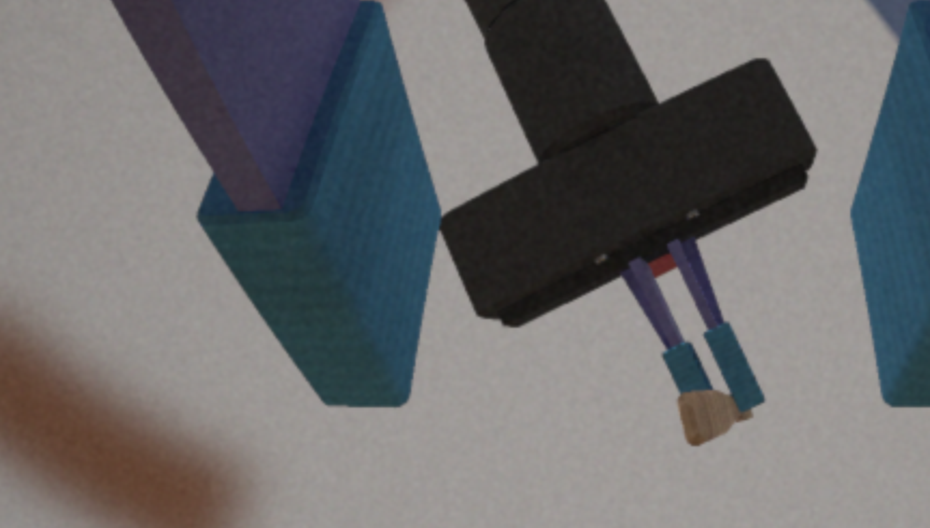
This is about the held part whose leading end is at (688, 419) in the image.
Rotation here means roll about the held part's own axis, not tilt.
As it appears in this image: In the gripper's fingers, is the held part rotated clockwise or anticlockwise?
clockwise

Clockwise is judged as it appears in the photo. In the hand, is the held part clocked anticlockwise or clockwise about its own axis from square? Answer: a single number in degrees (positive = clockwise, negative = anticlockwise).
11.3

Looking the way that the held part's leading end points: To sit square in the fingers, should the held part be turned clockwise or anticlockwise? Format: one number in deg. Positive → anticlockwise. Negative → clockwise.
-11.3

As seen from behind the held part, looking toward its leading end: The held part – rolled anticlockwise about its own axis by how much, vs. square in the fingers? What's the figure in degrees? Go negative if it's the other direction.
11.3
